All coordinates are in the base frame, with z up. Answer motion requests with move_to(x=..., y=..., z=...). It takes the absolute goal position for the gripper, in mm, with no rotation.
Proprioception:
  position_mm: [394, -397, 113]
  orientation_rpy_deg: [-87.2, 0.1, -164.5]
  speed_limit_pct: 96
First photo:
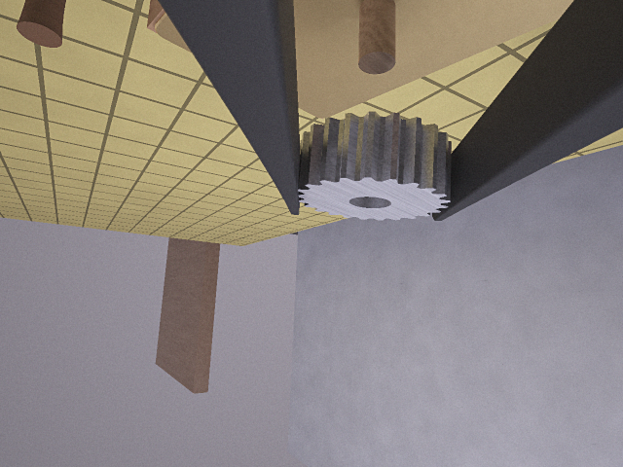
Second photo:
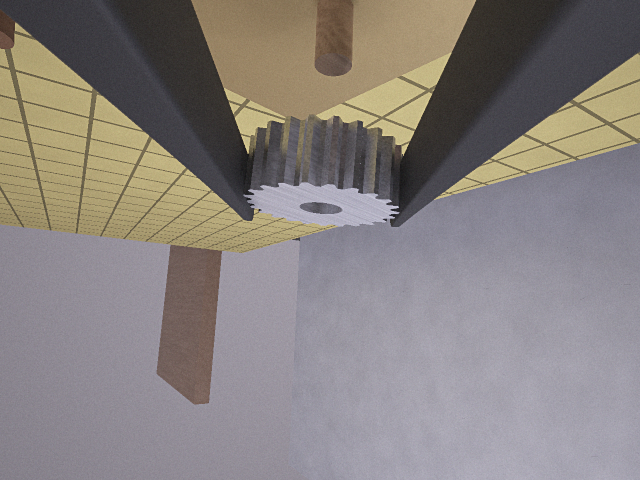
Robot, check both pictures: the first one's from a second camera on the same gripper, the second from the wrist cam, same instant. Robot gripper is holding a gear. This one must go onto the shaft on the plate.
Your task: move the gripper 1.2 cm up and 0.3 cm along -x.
move_to(x=391, y=-397, z=125)

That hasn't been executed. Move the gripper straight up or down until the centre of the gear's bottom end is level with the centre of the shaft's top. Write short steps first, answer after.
Now at [394, -397, 113]
Move by [0, 0, -34]
x: 394 + 0 = 394
y: -397 + 0 = -397
z: 113 - 34 = 79
Answer: move_to(x=394, y=-397, z=79)
